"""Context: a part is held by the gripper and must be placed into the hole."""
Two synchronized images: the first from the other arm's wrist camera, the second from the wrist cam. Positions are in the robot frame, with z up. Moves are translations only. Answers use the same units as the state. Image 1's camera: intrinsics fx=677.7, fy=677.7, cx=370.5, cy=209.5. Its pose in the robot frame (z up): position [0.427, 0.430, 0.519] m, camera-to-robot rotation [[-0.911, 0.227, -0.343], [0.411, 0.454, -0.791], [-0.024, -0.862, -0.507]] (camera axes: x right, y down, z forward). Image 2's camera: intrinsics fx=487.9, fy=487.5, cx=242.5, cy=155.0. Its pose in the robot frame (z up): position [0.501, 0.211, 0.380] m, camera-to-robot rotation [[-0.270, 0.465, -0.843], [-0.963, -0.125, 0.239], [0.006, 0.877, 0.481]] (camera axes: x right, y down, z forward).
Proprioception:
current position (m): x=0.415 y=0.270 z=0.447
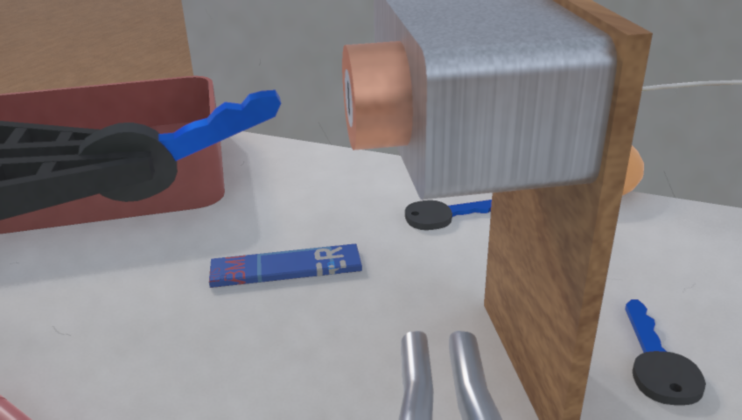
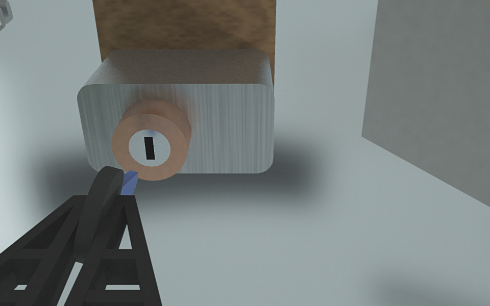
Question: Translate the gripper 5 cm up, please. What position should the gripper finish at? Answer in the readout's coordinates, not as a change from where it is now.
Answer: x=0.415 y=0.270 z=0.497
